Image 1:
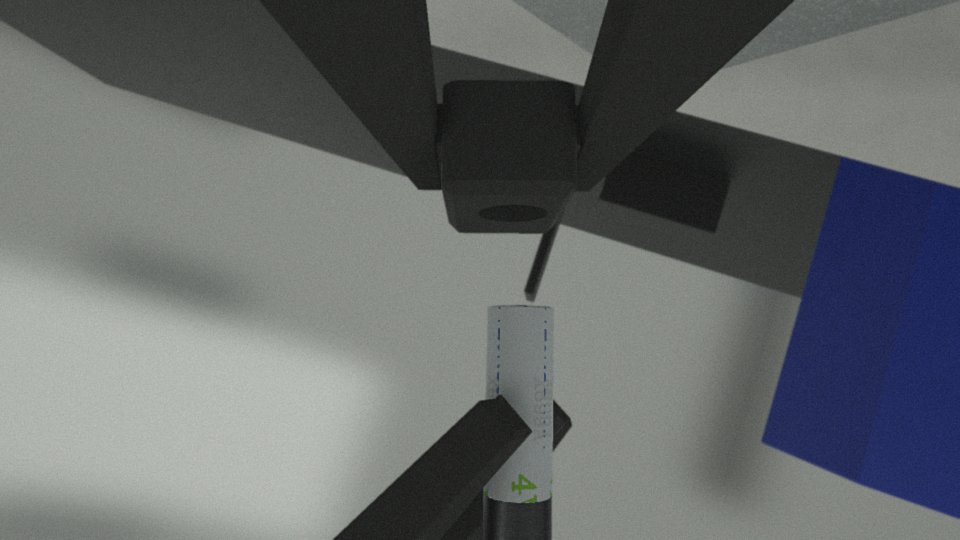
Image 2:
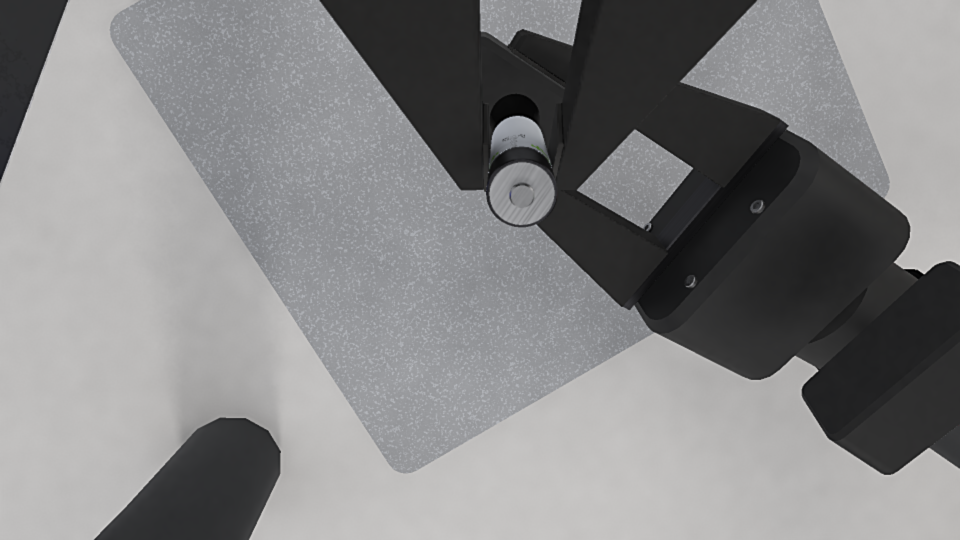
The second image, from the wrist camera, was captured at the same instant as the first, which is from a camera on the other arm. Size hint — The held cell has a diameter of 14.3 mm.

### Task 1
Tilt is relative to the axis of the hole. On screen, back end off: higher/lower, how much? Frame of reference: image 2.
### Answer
Higher, 1.8°
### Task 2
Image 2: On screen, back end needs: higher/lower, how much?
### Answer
Lower, 1.8°
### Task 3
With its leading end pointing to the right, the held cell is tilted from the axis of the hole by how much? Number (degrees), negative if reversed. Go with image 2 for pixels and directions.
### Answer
+1.1
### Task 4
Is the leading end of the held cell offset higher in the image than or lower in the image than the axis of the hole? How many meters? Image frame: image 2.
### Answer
0.0019 m lower
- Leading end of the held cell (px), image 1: [520, 306]
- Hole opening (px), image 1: [513, 213]
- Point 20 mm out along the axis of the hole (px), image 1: [513, 303]
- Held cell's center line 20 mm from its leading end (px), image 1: [519, 400]
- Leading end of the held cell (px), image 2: [517, 142]
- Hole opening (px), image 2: [514, 119]
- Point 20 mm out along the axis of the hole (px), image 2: [517, 134]
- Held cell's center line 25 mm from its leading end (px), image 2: [519, 163]
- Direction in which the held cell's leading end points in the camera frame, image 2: [0.04, -0.41, 0.91]
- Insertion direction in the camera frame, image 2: [0.02, -0.44, 0.90]
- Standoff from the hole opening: 0.0209 m
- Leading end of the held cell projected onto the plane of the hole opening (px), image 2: [514, 125]
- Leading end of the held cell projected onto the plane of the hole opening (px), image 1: [520, 212]
